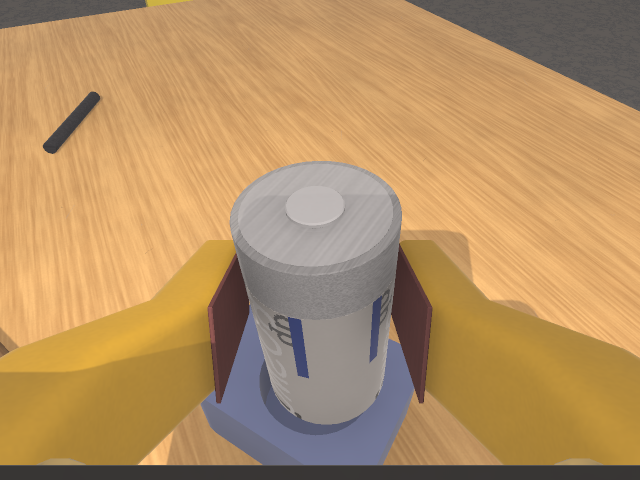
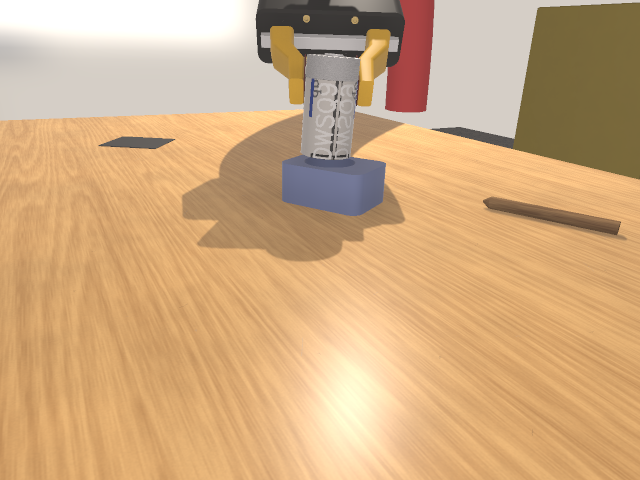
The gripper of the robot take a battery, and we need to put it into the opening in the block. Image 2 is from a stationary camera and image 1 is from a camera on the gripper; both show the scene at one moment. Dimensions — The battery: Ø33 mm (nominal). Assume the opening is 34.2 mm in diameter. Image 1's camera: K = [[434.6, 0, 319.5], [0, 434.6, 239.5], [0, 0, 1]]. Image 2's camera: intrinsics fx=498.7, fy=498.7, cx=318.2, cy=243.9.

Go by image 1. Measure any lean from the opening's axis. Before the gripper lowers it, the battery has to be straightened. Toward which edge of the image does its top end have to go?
Right
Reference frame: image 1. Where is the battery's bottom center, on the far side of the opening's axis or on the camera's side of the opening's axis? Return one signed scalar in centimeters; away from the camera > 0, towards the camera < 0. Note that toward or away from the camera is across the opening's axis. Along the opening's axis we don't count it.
0.0
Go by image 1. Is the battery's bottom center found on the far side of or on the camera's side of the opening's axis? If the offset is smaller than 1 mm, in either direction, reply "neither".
neither
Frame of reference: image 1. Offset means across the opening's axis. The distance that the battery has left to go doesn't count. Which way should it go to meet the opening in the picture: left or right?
Left
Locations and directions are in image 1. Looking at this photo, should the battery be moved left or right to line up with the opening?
It should be moved left.
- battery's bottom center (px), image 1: [327, 368]
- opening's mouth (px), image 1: [316, 376]
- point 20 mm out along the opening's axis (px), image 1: [316, 340]
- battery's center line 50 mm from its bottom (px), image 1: [318, 248]
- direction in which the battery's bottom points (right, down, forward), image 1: [0.05, 0.71, 0.70]
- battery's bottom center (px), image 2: [325, 154]
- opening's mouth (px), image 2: [329, 161]
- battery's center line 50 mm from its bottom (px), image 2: [332, 74]
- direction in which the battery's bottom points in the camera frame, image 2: [-0.08, 0.92, 0.38]
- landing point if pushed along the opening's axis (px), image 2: [325, 161]
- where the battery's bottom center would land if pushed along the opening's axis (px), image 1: [326, 376]
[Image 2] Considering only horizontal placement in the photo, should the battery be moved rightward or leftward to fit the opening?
It should be moved rightward.
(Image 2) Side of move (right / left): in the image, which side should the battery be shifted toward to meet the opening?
Right
